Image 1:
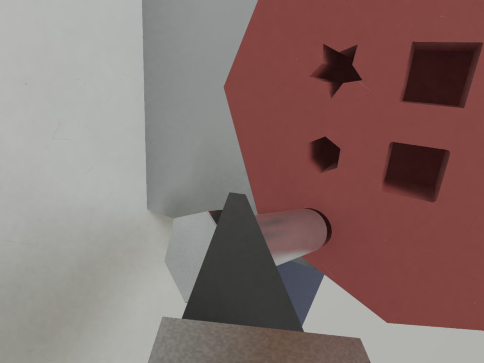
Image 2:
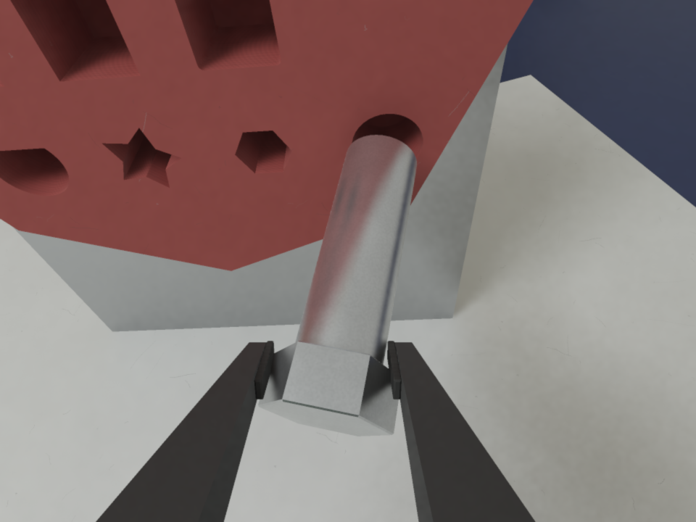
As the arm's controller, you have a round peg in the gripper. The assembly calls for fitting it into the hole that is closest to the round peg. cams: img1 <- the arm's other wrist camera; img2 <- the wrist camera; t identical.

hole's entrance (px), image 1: [310, 228]
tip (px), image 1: [306, 230]
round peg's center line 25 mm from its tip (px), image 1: [288, 234]
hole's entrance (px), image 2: [387, 145]
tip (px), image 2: [381, 161]
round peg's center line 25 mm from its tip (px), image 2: [370, 210]
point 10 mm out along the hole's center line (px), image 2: [388, 160]
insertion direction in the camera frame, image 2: [0.00, -0.78, 0.63]
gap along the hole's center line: 11 mm
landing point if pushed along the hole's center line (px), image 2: [380, 145]
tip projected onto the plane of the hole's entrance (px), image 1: [311, 224]

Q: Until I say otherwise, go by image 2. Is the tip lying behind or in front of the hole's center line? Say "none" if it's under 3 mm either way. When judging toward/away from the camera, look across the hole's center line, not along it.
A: none

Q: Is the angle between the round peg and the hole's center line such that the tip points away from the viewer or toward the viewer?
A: toward

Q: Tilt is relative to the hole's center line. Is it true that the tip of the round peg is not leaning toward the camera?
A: No

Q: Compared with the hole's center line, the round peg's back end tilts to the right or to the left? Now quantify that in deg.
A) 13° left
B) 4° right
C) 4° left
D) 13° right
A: A

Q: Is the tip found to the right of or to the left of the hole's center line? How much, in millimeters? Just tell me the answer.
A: left, 3 mm

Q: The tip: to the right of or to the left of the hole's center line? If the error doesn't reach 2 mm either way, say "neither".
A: left

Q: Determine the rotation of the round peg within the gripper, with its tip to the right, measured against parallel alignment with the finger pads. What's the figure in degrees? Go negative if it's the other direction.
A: +12

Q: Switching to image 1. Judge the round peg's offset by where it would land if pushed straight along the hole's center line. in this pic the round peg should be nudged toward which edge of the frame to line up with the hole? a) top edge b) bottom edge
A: b

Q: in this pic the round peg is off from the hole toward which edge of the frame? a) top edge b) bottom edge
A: a

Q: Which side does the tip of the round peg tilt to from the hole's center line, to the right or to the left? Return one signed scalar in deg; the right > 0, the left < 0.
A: +8

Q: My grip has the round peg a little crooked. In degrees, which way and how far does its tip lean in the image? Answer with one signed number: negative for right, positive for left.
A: -8°
